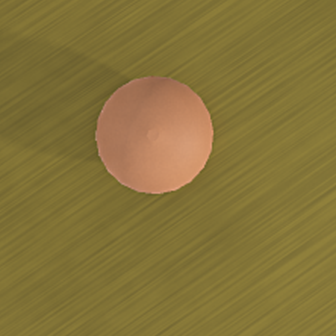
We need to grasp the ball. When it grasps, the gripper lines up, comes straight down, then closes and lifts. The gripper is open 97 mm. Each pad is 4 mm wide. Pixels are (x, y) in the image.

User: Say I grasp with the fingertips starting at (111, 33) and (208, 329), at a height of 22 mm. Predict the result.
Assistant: It's held firmly, and lifts cleanly.
